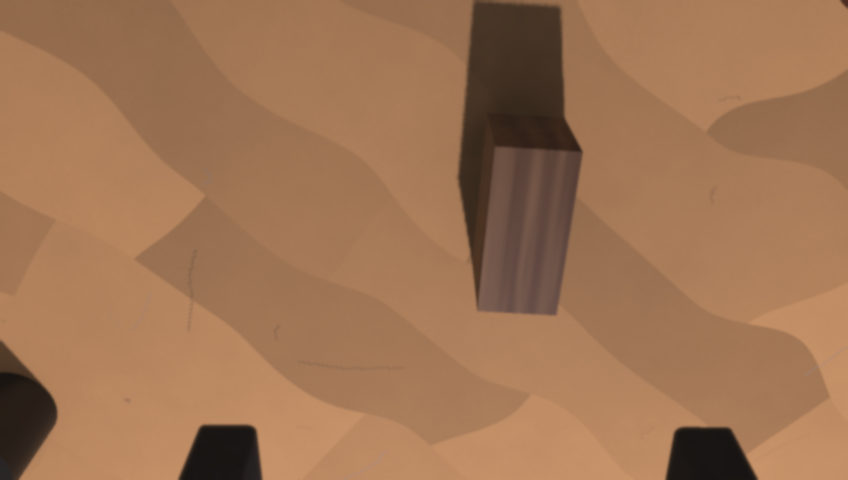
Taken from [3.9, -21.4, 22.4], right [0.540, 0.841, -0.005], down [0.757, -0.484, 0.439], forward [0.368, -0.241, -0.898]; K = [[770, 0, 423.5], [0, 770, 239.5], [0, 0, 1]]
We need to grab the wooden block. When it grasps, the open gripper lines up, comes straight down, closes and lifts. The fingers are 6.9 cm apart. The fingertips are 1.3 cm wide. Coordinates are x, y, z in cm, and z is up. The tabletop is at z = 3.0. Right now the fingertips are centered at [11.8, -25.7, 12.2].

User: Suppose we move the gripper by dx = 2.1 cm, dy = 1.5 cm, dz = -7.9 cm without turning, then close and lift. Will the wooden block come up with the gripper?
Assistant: Yes

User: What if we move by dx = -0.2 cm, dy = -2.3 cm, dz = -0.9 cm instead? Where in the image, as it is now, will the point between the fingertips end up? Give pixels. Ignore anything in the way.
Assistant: [351, 460]

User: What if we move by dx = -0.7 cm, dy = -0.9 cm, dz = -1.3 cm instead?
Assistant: [398, 398]

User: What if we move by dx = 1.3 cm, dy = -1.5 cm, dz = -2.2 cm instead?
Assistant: [430, 450]
